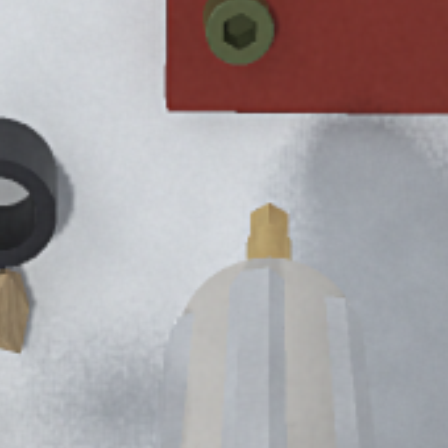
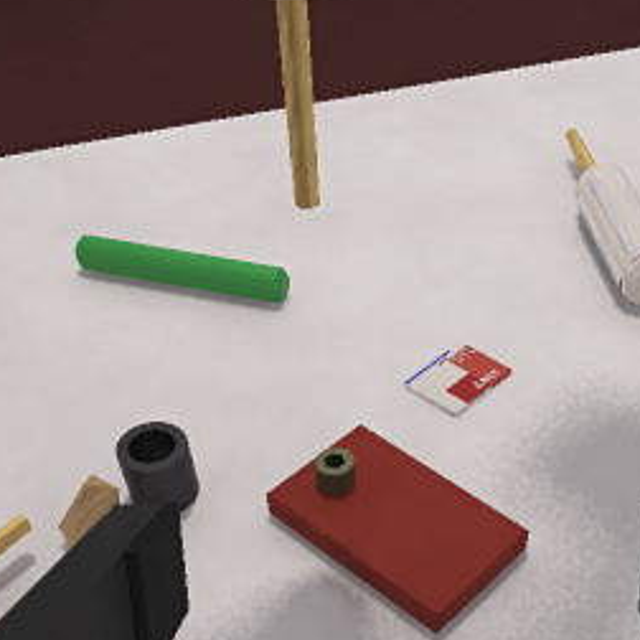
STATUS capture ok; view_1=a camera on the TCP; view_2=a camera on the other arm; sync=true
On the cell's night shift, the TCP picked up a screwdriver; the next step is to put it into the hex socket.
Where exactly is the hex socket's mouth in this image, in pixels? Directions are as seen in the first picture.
(240, 32)
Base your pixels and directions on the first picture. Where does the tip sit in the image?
(269, 222)
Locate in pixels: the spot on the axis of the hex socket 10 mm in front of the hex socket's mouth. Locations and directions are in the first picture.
(245, 51)
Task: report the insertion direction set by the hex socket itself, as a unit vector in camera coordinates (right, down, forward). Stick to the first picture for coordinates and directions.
[-0.11, -0.58, 0.81]
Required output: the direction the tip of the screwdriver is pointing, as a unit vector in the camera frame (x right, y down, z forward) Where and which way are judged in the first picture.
[-0.01, -0.49, 0.87]
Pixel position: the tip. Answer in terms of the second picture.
(307, 205)
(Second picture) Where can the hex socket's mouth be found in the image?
(334, 460)
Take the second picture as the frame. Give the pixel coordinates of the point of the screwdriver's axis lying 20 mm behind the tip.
(300, 114)
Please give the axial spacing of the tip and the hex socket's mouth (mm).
82
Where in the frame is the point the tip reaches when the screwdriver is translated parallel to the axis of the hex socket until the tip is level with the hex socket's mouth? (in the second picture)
(329, 455)
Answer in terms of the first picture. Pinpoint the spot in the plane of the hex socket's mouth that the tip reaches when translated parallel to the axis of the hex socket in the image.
(224, 27)
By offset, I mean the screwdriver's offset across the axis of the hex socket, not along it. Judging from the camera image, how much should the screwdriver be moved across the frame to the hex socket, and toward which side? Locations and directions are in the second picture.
1 mm toward the right
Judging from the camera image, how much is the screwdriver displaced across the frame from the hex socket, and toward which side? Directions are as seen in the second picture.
1 mm toward the left
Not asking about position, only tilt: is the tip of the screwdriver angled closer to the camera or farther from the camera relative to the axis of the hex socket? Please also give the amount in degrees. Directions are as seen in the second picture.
8° closer
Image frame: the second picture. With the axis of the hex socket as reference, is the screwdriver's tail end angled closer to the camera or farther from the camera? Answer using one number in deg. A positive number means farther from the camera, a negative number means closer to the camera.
8
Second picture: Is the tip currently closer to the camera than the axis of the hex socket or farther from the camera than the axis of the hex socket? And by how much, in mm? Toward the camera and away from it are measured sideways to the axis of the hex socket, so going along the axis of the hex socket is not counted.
3 mm farther
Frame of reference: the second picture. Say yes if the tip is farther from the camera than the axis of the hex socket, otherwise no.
Yes
